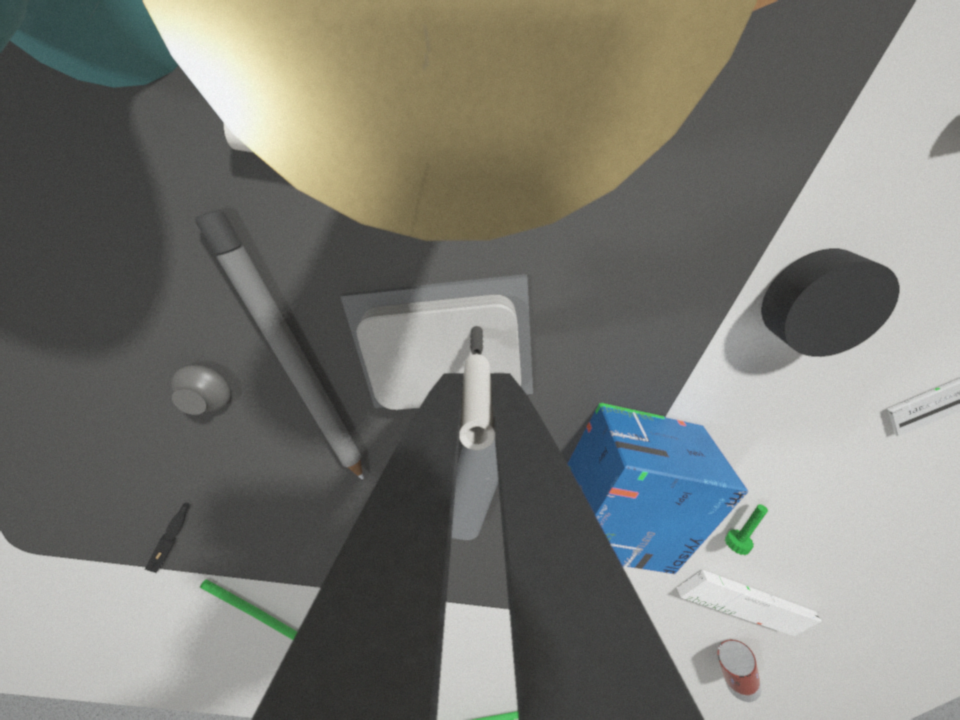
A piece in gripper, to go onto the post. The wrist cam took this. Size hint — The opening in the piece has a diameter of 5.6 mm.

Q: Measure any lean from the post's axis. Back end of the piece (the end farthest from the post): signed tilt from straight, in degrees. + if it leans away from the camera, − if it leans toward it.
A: -9.2°
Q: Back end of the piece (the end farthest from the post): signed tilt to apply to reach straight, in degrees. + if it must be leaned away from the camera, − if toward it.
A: 9.2°
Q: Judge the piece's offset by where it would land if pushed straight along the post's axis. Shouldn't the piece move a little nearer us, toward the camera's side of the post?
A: Yes
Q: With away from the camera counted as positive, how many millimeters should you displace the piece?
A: -1.2 mm
